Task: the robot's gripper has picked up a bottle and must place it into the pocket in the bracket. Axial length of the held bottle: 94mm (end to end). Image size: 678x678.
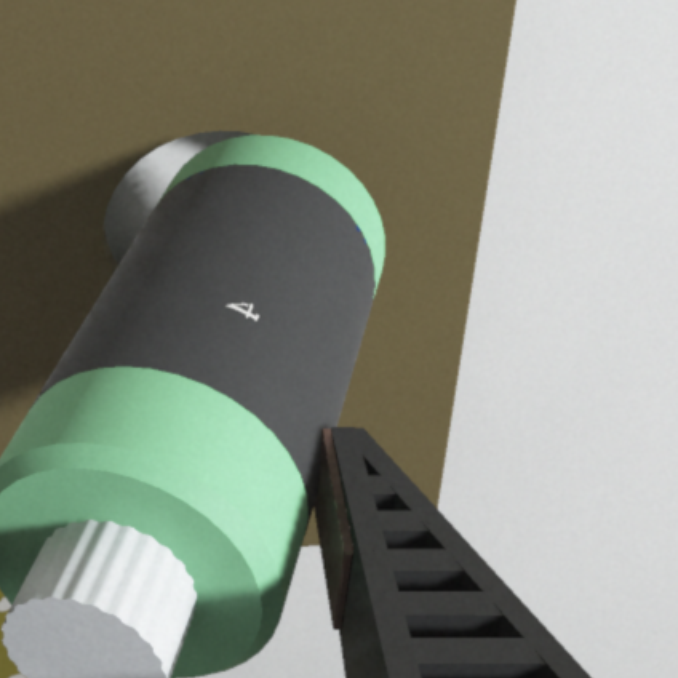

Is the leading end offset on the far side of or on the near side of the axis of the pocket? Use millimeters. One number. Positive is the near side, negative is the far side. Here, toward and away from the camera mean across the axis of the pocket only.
6.5
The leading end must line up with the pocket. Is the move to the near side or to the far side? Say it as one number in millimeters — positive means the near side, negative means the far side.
-6.5
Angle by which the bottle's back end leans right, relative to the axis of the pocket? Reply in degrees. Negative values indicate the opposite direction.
-18
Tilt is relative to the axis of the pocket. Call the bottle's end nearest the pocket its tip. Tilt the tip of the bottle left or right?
Left
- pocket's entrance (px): [219, 236]
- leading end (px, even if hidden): [272, 233]
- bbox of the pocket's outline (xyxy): [103, 131, 337, 329]
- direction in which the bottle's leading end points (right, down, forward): [0.32, -0.57, 0.76]
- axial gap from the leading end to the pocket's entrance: 11.5 mm
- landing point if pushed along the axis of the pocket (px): [266, 199]
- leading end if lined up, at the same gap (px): [222, 271]
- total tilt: 18°
